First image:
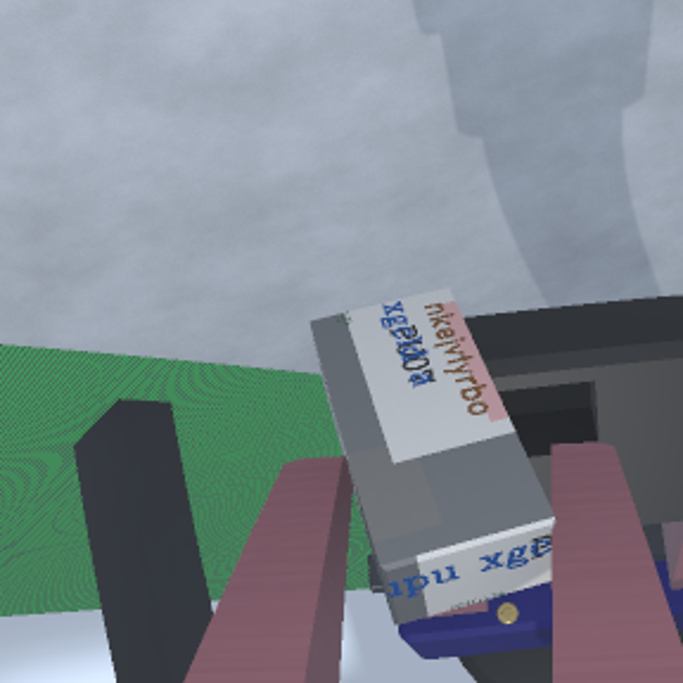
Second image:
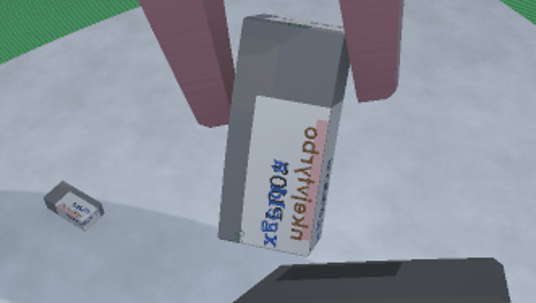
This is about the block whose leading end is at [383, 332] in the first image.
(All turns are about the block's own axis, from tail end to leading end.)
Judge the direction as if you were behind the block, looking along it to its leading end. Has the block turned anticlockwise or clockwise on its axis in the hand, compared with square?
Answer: Clockwise
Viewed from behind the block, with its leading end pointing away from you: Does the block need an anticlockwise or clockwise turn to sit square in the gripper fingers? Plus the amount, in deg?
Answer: 3 degrees anticlockwise
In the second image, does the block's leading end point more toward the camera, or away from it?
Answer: Away
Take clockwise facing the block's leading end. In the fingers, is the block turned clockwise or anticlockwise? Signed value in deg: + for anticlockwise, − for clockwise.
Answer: 3
